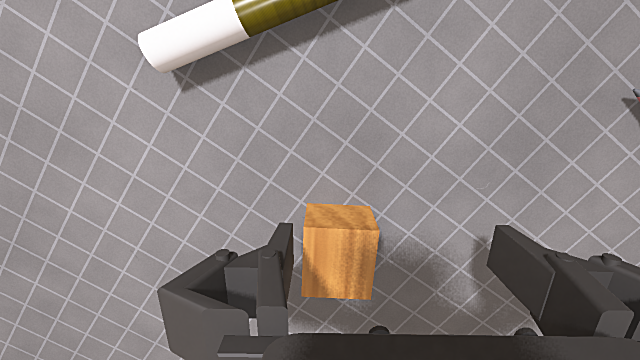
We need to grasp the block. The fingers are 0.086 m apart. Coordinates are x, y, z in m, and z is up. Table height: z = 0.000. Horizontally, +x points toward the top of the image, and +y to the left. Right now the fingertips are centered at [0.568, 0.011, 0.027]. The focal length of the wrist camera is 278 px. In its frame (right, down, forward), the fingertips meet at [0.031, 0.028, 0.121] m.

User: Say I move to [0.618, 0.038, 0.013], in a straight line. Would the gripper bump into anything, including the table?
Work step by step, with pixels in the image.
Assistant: Path of the gripper's tip: [391, 244] to [329, 126]
Height above the table: 0.027 m to 0.013 m
Nothing is in the way.
Answer: No

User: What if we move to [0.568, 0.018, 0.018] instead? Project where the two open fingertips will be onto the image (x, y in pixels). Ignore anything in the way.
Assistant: [280, 233] and [464, 235]
